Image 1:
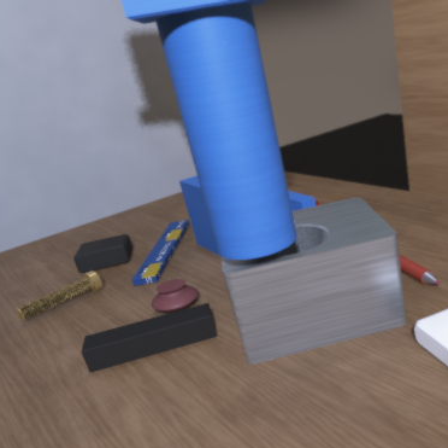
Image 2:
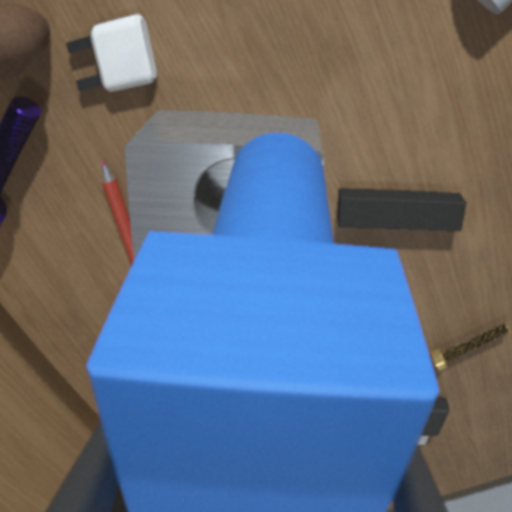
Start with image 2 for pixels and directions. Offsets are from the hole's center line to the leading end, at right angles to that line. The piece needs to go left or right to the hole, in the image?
Left
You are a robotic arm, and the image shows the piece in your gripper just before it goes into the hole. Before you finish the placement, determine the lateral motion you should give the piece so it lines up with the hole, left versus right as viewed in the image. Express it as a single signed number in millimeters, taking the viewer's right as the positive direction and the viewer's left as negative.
-15 mm
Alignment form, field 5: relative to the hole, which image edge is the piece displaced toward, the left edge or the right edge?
Right edge
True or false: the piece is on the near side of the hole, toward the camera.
True
